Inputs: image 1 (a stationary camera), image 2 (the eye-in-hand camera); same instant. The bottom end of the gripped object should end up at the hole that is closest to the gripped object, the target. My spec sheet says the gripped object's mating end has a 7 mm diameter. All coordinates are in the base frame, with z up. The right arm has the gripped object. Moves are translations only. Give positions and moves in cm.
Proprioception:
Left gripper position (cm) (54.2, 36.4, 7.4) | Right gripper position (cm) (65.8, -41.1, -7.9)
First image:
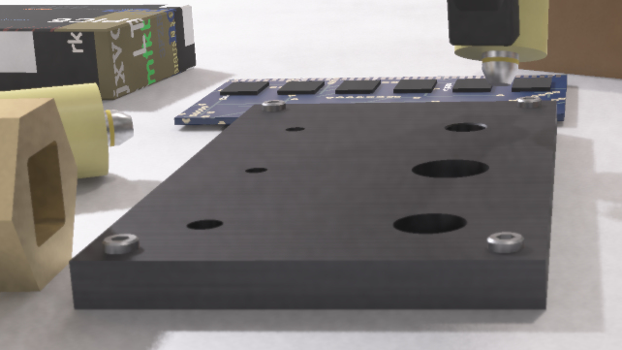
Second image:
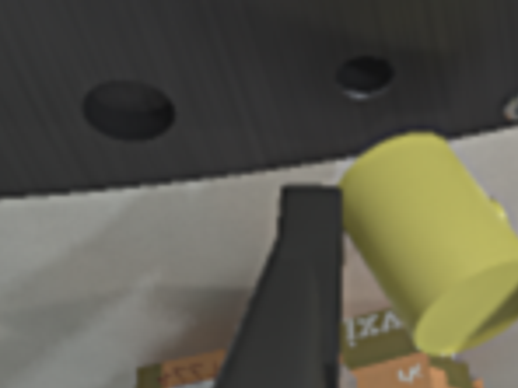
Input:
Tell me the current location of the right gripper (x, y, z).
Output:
(65.8, -41.1, -7.9)
